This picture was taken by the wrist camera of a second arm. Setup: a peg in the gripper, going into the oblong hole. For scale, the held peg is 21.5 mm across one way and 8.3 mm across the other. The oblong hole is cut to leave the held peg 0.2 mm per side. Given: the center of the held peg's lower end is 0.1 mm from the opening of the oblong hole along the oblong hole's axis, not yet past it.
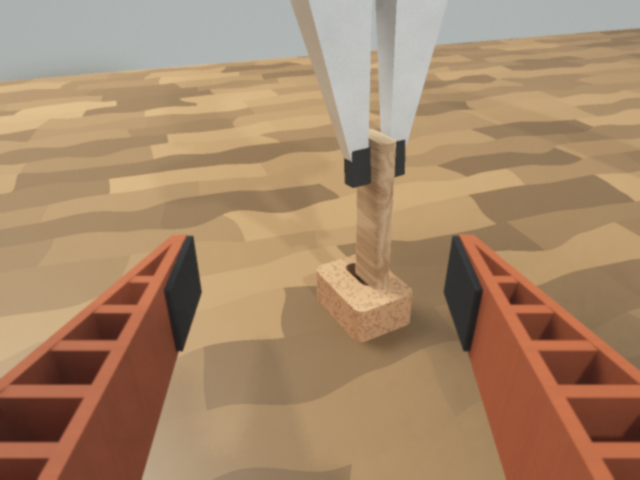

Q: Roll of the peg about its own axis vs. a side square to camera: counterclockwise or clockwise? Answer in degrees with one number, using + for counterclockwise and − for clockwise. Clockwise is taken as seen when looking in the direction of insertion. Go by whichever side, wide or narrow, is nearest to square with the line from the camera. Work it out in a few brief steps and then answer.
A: Across its lower end, its midline runs from (364, 281) to (378, 276)
Square to the camera, that would run from (363, 278) to (380, 279)
So it's rolled about 35° counterclockwise
=> 35
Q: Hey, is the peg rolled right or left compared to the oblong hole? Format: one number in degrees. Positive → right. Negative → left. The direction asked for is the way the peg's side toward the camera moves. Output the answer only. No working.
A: 1
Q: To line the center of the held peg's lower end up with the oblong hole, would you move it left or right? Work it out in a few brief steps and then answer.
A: Lower end at (371, 278), oblong hole at (361, 274)
Gap along the axis ≈ 0.1 mm
Pushed straight in, it lands at (371, 278)
Its miss has a component of 10.5 px right
Scale that way ≈ 2.07 px/mm
Offset = 10.5 / 2.07 = 5.1 mm
=> Left
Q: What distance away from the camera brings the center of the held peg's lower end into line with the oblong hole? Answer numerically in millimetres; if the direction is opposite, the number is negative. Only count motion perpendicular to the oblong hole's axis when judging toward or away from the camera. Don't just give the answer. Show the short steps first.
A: Lower end at (371, 278), oblong hole at (361, 274)
Gap along the axis ≈ 0.1 mm
Pushed straight in, it lands at (371, 278)
Its miss has a component of 4.4 px towards the camera
Scale that way ≈ 1.16 px/mm
Offset = 4.4 / 1.16 = 3.8 mm
=> 3.8
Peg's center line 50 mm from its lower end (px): (374, 183)
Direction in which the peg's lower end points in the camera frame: [0.02, 0.87, 0.50]
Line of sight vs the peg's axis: 56°
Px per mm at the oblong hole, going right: 2.0
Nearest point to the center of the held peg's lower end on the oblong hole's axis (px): (361, 273)
